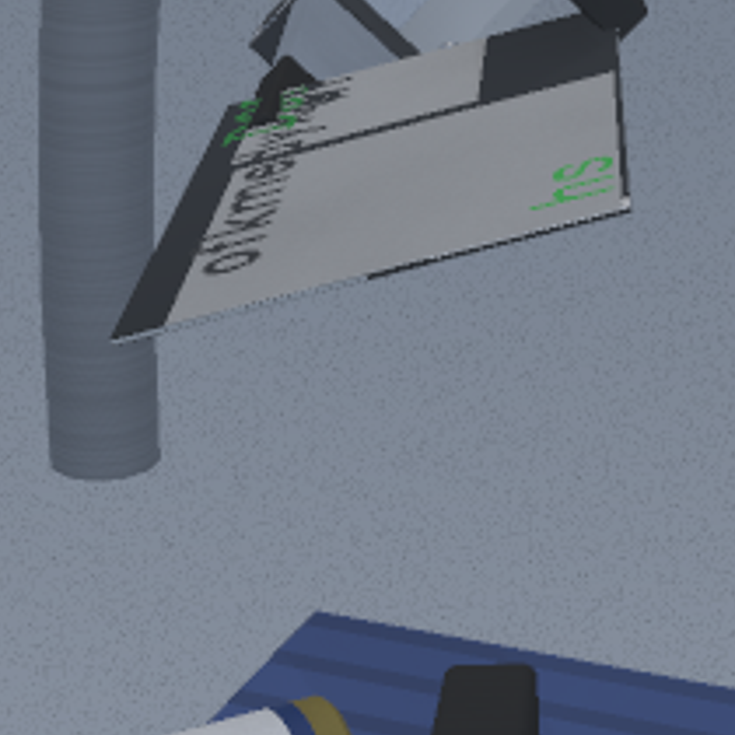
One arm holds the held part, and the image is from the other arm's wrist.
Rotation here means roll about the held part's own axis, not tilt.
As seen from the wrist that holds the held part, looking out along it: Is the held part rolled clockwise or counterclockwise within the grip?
counterclockwise
